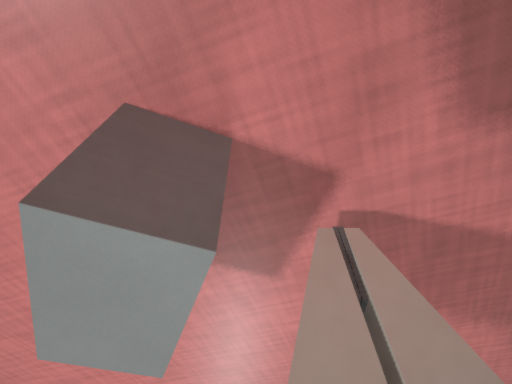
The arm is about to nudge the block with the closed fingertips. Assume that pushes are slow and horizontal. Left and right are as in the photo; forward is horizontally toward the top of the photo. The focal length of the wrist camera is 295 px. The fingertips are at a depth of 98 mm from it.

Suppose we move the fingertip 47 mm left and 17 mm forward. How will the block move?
It slides, and turns counterclockwise by about 20° (seen from above).
